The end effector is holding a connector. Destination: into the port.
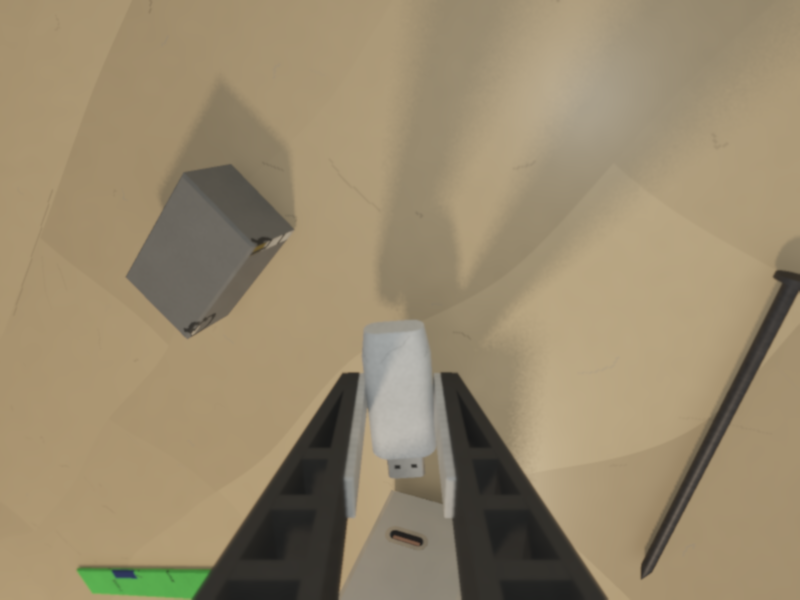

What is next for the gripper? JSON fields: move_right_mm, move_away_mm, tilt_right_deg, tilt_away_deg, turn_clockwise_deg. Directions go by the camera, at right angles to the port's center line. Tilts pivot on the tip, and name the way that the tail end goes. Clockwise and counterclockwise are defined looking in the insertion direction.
{"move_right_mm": 0.0, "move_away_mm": 0.0, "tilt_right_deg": 4, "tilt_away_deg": -2, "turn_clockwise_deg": 20}

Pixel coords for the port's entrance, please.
(406, 538)

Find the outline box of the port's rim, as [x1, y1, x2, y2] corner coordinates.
[389, 530, 423, 546]

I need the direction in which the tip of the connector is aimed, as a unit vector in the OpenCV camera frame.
[0.08, 0.93, 0.35]

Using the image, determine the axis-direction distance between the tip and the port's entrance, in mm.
19.5

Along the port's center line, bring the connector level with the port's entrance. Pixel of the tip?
(406, 538)

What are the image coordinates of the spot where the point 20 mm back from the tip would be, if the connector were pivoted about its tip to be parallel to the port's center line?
(407, 399)

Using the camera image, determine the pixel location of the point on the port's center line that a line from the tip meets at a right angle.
(406, 474)
